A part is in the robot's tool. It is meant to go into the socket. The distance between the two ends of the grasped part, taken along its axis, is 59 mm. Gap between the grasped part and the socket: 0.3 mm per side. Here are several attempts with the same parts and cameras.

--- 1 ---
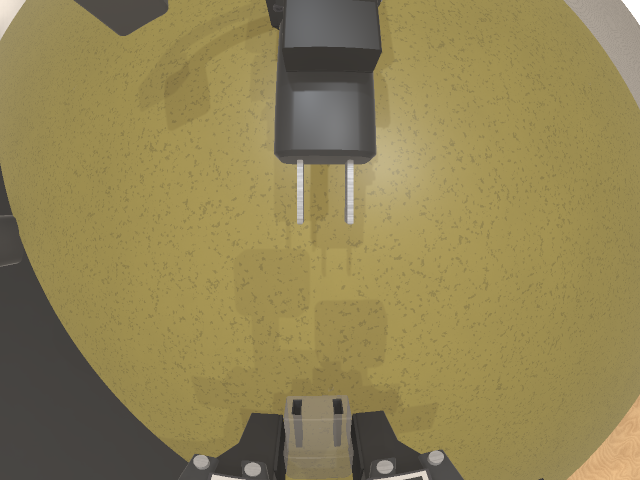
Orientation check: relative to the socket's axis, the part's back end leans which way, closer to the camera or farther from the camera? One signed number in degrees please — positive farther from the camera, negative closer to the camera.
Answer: -3
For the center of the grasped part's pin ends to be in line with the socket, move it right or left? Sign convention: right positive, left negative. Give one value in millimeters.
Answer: -2.6
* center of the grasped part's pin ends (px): (324, 223)

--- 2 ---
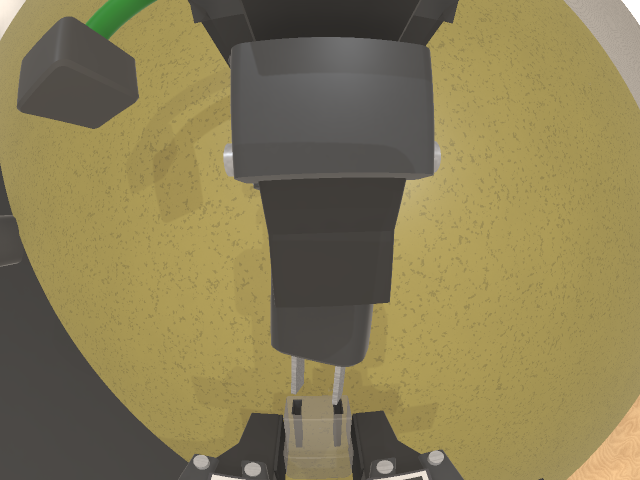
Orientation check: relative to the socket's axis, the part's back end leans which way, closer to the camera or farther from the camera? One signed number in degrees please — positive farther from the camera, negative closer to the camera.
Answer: 0
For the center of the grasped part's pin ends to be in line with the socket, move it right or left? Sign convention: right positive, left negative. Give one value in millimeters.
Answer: +0.1
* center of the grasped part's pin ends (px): (317, 394)

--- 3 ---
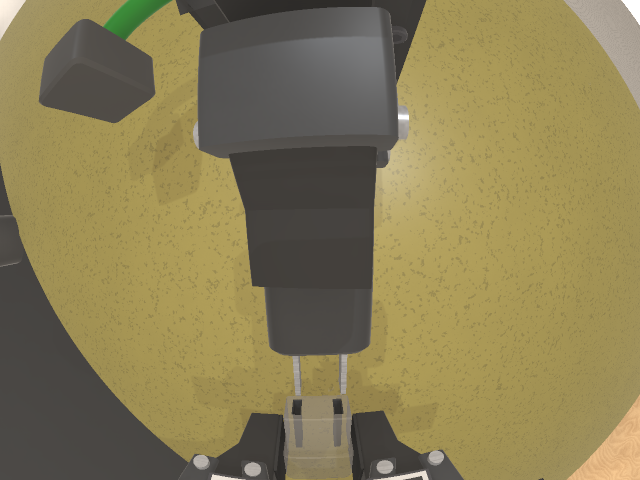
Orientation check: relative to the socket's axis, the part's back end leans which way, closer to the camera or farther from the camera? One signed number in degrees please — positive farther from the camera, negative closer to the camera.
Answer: -1
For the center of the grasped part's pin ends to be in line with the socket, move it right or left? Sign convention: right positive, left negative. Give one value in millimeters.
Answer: -1.0
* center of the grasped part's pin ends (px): (320, 389)

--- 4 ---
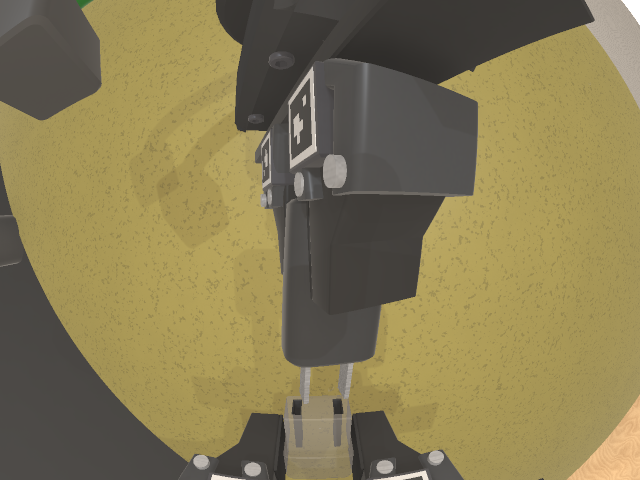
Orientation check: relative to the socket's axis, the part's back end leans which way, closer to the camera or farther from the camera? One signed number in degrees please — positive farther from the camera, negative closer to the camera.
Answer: 0
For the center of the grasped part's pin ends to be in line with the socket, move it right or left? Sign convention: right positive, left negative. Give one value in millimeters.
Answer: -2.0
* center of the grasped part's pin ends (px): (323, 396)

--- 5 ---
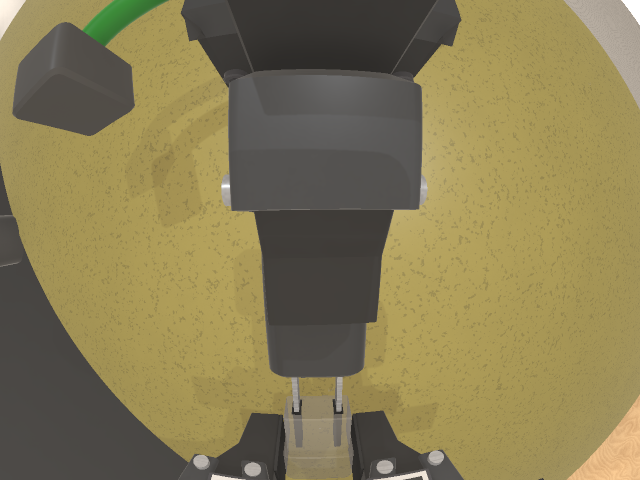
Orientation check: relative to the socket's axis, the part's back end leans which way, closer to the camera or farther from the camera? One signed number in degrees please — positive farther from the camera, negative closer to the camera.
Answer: 0
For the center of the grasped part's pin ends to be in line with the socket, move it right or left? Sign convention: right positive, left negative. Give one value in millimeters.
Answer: -0.1
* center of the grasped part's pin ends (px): (317, 406)

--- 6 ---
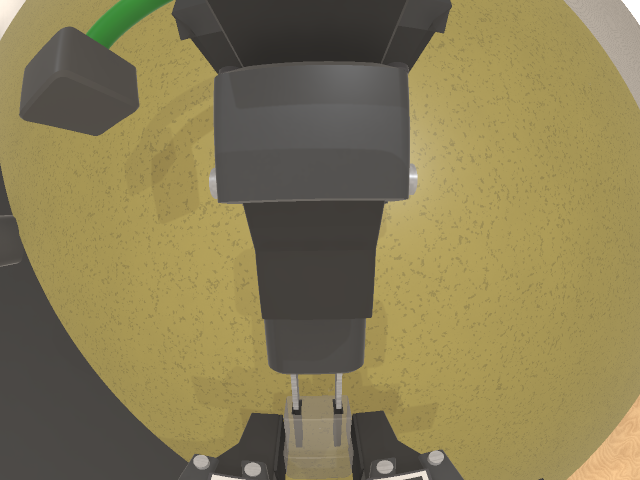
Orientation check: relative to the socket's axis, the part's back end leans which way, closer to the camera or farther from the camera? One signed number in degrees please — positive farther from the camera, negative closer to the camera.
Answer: 0
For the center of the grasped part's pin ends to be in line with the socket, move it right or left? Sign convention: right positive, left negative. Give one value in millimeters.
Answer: 0.0
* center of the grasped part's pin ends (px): (317, 403)

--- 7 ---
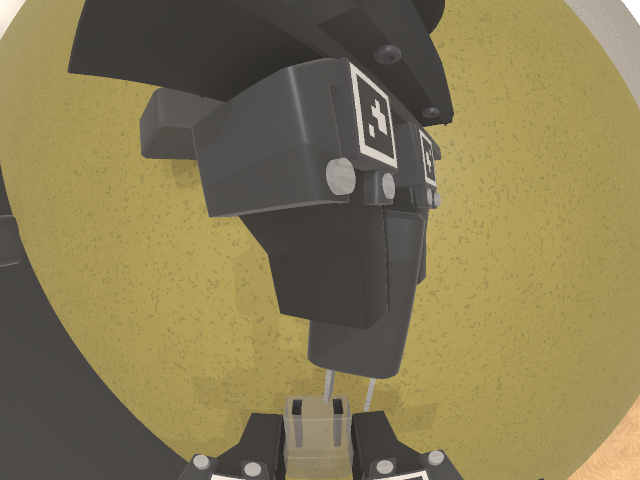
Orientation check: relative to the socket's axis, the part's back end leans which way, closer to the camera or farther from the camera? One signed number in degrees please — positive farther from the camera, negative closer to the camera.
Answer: -2
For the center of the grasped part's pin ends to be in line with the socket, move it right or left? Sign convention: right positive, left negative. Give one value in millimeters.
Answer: -9.3
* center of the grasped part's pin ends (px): (347, 401)

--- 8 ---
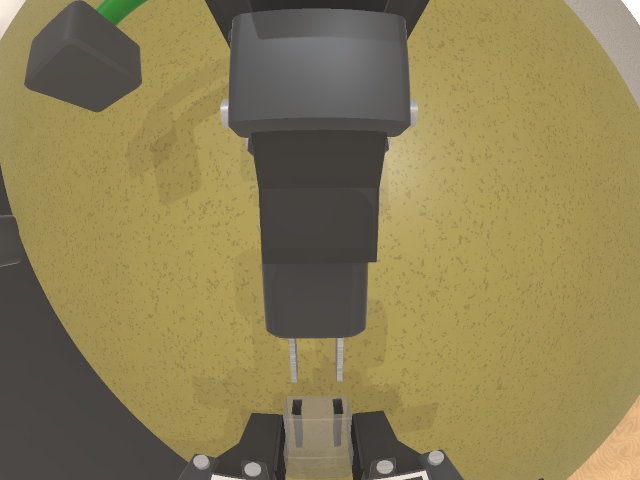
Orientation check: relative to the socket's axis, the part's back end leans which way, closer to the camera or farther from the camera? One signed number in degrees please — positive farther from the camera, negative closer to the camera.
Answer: 0
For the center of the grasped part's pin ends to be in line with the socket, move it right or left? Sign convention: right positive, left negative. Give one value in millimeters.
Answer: 0.0
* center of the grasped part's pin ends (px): (316, 377)
